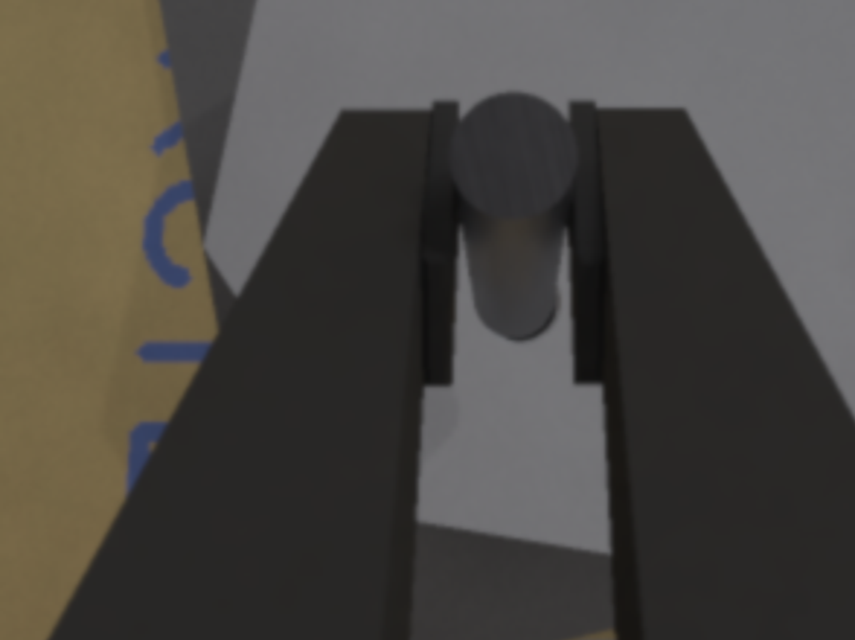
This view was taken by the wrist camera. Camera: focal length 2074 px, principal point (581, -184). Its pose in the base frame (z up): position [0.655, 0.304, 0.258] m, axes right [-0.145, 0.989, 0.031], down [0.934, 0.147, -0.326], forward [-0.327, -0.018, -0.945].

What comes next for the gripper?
Move the held peg 1 mm to the right and 2 mm toward the top of the picture. Then slide it straight in.

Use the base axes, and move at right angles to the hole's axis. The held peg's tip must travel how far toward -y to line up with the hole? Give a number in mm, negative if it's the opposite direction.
0

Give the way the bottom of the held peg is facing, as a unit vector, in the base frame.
[0.01, 0.00, -1.00]

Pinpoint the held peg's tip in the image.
(514, 296)

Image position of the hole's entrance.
(519, 302)

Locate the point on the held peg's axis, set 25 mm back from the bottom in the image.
(513, 257)

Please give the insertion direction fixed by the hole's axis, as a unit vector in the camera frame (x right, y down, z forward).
[-0.03, 0.33, 0.95]

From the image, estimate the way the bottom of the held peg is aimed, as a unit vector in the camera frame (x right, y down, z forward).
[-0.03, 0.33, 0.94]

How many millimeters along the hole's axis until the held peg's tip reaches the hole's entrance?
Can't tell exactly when looking along the axis: roughly 20 to 41 mm. A look from the side would help.

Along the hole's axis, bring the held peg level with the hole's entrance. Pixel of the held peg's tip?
(513, 326)
